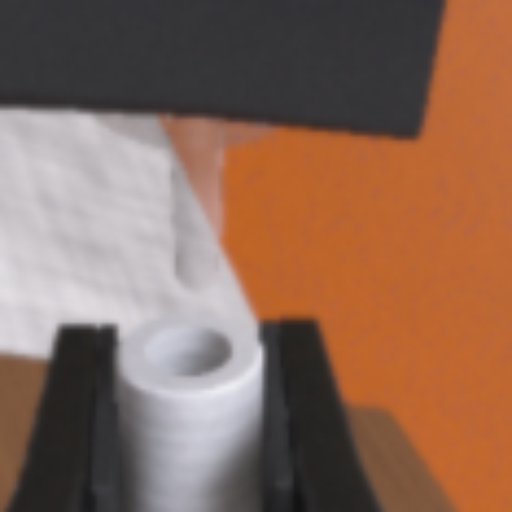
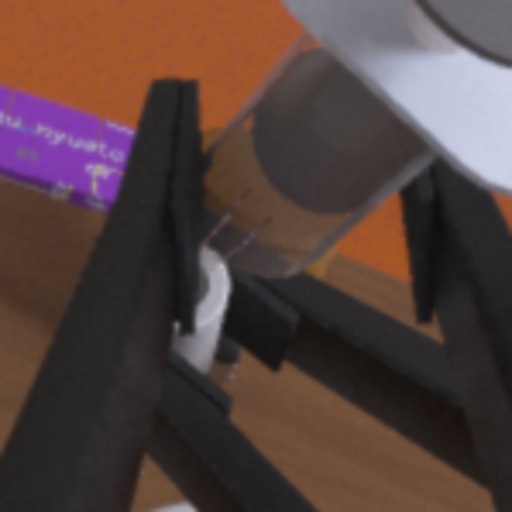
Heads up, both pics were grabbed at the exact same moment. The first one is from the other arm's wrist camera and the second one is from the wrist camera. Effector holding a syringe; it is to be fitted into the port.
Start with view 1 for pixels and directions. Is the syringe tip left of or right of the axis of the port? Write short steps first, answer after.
Tip at x=197, y=274, port at x=188, y=350
Gap along the axis ≈ 9.7 mm
Pushed straight in, it lands at x=199, y=368
Its miss has a component of 10.2 px right
Scale that way ≈ 11.1 px/mm
Offset = 10.2 / 11.1 = 0.9 mm
Answer: Right
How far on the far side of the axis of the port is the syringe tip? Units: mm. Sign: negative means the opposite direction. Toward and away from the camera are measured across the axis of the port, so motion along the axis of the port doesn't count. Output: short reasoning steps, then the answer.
View 1: tip at x=197, y=274, port at x=188, y=350
View 2: tip at x=208, y=257, port at x=181, y=283
Let g be the gap along the axis, d the offset away from view 1's camera, and s the offset to the right in view 1
s ≈ 0.9 mm
In view 1 it looks 6.5 mm out along the axis: 0.83 g + 0.55 d = 6.5
In view 2 it looks 3.0 mm across the axis (right is positive): -0.87 d + 0.5 s = 3.0
Solving: g = 9.8 mm, d = -2.9 mm
Answer: -2.9
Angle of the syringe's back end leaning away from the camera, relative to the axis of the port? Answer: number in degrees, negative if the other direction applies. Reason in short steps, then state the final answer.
If it were straight, the syringe would be seen about 59° from end-on
It's seen about 43° from end-on
Its back end leans 59 - 43 = 16° towards the camera, so its tip points away from the camera
Answer: -16
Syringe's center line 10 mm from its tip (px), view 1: x=196, y=190
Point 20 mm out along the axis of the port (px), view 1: x=184, y=153
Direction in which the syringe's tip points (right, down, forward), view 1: [0.00, 0.82, 0.57]
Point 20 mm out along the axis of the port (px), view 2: x=194, y=210
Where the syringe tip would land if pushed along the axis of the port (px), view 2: x=201, y=291
